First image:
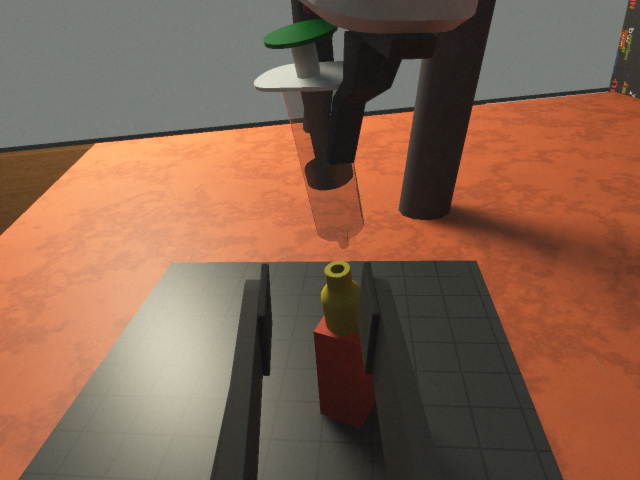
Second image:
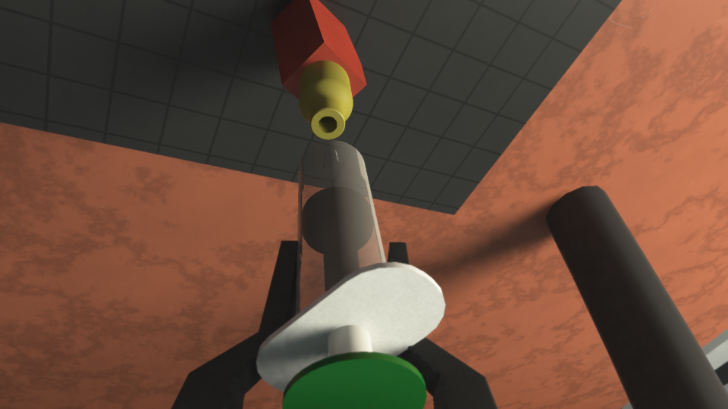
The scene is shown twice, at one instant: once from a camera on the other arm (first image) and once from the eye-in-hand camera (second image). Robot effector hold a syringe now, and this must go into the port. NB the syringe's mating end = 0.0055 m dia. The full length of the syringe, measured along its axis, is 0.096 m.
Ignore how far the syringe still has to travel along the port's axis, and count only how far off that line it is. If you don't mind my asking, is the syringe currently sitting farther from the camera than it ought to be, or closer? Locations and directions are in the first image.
farther
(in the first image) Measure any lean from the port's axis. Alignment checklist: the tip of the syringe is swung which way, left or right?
right
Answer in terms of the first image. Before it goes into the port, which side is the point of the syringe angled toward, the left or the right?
It's angled toward the right.
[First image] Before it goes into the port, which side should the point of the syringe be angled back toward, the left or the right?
It should be angled back toward the left.
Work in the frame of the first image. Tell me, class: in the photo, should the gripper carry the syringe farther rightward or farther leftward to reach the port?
It should carry it farther leftward.
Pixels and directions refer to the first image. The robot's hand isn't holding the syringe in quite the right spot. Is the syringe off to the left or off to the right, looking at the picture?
It's off to the right.
